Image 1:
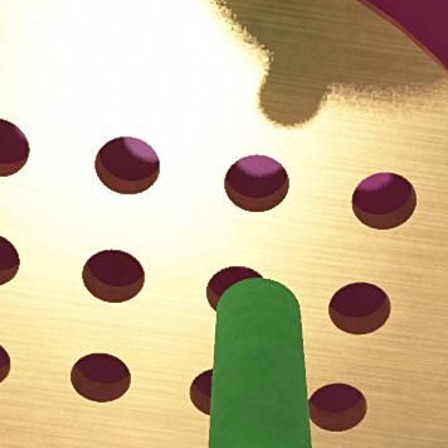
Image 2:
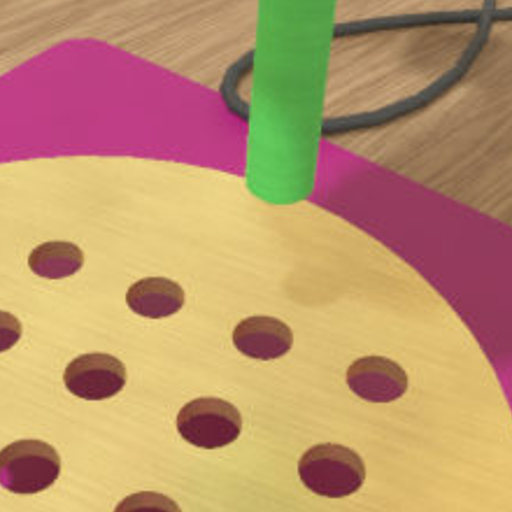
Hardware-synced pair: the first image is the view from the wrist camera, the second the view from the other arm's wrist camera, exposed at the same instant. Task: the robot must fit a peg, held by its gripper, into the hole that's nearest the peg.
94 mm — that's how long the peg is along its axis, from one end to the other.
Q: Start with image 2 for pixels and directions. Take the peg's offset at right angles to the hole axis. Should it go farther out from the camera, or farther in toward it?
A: Farther in toward the camera, 2.2 mm.

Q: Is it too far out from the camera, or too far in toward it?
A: Too far out from the camera, 2.2 mm.
